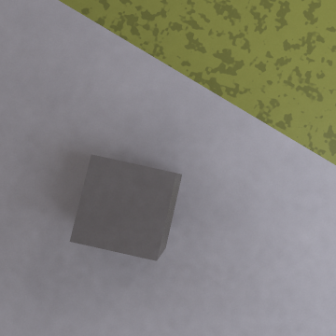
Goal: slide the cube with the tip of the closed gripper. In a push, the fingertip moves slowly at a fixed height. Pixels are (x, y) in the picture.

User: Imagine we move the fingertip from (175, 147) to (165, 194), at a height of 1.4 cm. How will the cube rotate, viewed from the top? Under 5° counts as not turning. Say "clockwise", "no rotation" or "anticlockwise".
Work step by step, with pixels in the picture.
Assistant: In the picture, it goes mostly down.
The center of mass is at (131, 204).
The push's line passes right of the center of mass.
Pushing down, right of the center of mass, turns it clockwise.
Answer: clockwise
